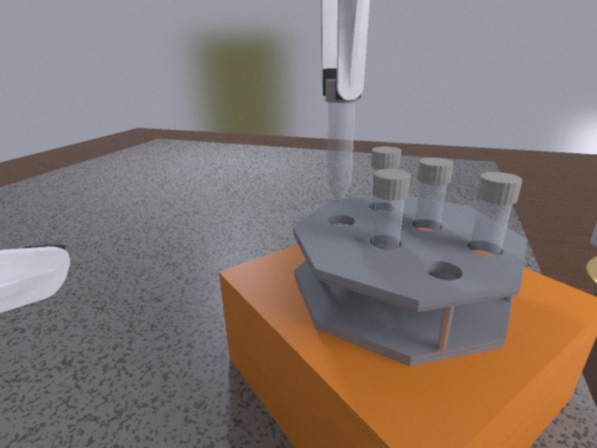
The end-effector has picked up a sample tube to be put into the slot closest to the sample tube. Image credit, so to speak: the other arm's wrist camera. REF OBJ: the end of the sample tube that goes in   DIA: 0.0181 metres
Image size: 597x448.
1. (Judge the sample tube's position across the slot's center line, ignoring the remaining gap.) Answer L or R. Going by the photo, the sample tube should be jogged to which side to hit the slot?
R
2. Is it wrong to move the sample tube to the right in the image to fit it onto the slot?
No
